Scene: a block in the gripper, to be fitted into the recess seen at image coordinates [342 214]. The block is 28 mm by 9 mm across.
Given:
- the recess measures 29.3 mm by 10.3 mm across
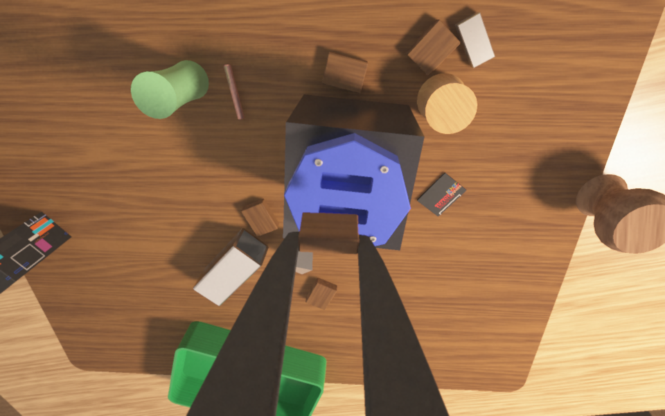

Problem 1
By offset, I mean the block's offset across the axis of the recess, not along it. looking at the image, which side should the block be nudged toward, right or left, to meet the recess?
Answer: right

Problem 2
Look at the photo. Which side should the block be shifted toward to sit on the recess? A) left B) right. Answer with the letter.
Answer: B

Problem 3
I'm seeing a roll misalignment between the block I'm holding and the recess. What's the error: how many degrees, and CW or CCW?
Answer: 2° CCW

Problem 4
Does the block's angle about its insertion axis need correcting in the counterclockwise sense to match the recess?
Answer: No.

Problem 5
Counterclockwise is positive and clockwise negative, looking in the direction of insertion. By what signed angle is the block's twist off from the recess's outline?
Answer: +2°

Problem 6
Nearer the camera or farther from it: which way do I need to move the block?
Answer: Farther from it.

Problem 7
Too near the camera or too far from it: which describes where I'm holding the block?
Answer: Too near the camera.

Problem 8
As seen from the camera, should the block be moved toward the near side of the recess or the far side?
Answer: far

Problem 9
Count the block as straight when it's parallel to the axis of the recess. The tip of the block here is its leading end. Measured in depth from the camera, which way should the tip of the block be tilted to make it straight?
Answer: Away from the camera

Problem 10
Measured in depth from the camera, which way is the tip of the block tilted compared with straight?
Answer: Toward the camera

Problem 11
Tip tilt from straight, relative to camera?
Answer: 6° toward the camera.

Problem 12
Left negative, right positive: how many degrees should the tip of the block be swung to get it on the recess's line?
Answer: 3°

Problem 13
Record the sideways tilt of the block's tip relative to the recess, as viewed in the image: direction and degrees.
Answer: Left, 3°
